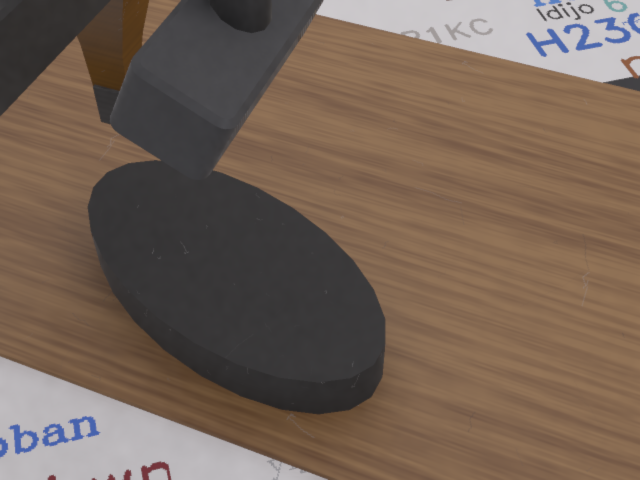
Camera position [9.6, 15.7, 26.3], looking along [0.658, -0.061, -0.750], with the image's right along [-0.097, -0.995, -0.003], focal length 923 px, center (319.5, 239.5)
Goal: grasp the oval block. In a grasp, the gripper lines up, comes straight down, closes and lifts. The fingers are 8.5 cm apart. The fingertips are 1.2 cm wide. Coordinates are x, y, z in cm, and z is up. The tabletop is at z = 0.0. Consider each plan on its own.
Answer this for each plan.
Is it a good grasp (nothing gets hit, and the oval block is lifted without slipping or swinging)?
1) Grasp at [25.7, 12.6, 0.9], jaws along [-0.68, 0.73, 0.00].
No
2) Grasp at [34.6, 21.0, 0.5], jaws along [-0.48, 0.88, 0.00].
No
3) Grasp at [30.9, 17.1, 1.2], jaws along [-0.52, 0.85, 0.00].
Yes
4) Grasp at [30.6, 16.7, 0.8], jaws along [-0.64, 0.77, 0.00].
Yes
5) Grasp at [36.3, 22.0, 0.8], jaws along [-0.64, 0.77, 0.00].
No
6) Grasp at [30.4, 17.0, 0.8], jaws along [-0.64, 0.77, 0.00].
Yes
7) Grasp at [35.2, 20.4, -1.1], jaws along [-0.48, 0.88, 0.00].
No
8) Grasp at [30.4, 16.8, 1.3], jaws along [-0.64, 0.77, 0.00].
Yes
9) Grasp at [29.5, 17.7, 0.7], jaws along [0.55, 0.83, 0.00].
No
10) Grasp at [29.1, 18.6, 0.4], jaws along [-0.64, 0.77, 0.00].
No
